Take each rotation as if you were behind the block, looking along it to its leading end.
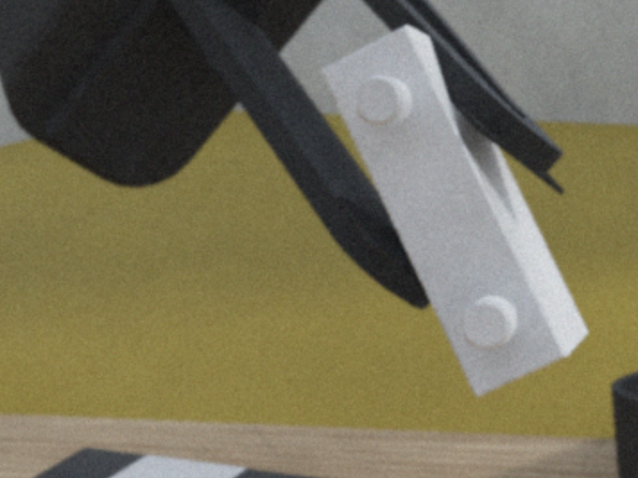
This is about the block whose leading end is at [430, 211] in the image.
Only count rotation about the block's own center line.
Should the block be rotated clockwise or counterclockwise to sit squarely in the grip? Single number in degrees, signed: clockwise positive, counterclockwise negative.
+22

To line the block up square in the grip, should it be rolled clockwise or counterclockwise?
Clockwise
